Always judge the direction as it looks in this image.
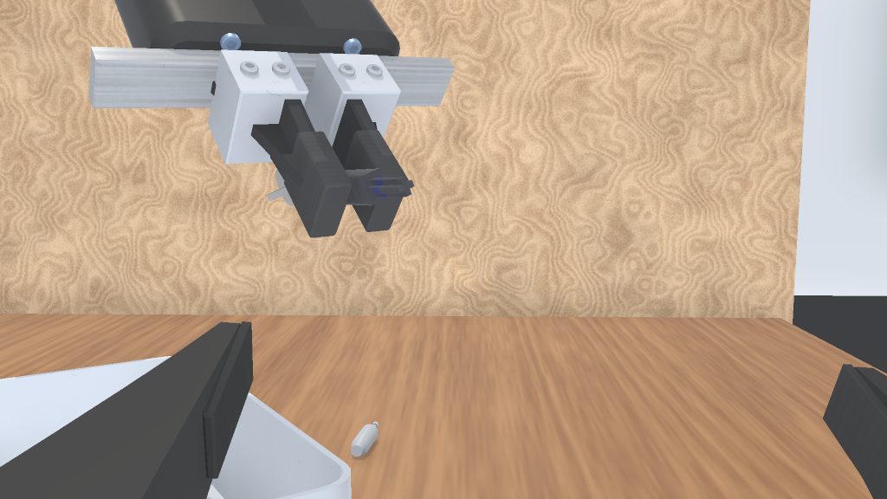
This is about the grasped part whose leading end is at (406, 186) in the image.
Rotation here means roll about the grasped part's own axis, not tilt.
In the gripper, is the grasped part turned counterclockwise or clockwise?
counterclockwise
